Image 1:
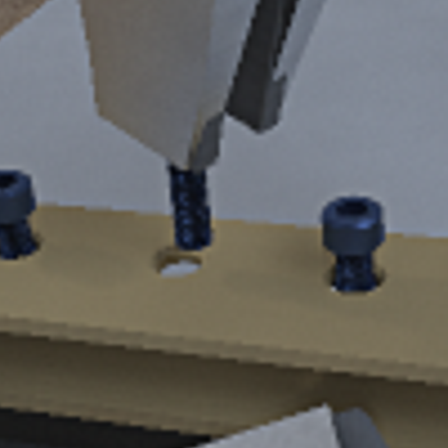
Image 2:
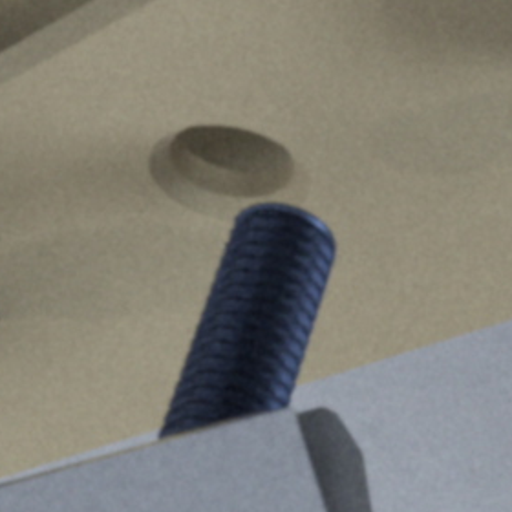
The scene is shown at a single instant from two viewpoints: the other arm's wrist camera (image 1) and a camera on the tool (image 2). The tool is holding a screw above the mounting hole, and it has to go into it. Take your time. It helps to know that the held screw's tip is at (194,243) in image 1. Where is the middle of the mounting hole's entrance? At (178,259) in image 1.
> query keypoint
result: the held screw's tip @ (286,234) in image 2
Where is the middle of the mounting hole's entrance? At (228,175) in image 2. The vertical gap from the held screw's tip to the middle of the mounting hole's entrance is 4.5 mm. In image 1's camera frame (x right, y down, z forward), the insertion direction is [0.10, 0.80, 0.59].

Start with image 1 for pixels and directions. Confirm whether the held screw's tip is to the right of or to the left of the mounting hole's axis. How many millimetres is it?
Right, 2.8 mm
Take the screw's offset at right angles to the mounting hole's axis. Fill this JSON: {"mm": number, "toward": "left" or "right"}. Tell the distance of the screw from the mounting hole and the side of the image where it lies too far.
{"mm": 2.8, "toward": "right"}
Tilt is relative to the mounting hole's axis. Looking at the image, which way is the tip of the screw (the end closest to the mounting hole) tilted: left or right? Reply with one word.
left
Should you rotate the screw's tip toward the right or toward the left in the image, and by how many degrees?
Toward the right, 2°
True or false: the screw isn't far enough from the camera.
True
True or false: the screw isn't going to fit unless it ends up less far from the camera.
False
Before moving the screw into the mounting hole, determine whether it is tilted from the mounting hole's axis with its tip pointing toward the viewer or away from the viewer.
Toward
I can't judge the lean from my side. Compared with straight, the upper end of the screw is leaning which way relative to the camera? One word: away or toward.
away
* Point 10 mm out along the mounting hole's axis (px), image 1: (170,205)
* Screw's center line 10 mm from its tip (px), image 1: (188,183)
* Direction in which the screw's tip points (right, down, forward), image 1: [0.08, 0.87, 0.48]
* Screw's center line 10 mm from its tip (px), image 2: (237,378)
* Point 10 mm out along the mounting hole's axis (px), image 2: (197,320)
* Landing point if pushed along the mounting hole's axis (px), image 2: (297,169)
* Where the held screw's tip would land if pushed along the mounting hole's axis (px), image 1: (197,267)
